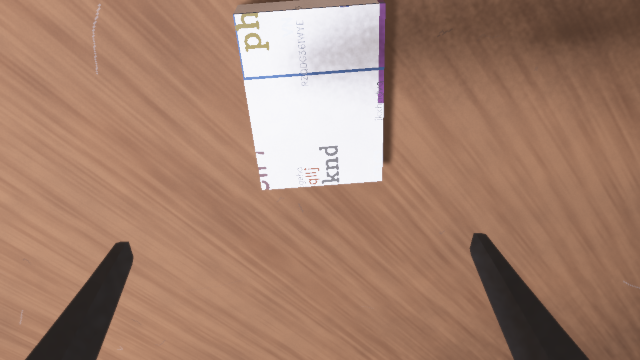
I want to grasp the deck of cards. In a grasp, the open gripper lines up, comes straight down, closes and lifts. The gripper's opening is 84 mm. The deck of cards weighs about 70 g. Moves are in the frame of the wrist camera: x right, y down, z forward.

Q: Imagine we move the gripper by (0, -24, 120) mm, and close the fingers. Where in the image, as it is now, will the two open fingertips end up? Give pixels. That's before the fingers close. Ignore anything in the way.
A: (232, 165) and (393, 162)

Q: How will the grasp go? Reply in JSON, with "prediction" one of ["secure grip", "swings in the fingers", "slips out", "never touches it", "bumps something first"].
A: {"prediction": "secure grip"}
